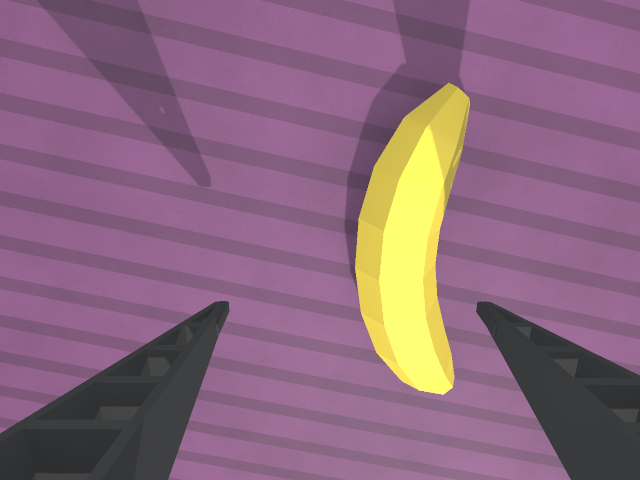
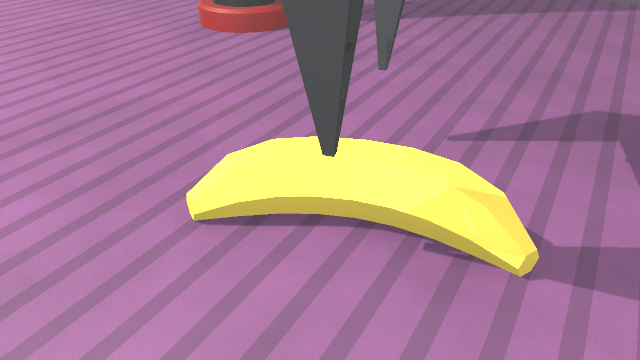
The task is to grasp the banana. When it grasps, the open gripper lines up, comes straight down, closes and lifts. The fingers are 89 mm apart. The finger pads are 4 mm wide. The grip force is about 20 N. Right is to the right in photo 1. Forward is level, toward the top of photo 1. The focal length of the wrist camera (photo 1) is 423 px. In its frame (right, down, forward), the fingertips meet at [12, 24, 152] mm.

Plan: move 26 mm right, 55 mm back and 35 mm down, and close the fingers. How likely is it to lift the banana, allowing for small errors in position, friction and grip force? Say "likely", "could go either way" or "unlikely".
could go either way

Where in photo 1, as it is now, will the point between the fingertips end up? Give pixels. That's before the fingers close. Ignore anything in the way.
[399, 377]

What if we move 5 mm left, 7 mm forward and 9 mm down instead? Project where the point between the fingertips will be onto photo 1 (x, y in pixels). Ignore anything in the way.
[338, 279]

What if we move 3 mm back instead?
[352, 313]

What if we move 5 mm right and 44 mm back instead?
[361, 407]
